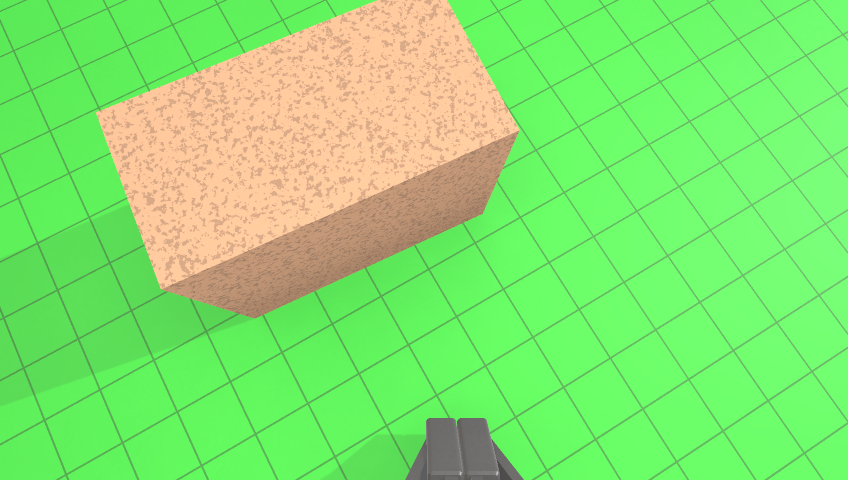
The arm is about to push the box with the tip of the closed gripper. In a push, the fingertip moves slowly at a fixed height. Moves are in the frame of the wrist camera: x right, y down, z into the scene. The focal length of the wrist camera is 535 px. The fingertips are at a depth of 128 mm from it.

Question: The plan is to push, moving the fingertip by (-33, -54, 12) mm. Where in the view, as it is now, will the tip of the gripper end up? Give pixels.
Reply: (328, 223)

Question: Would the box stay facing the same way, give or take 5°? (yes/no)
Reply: no
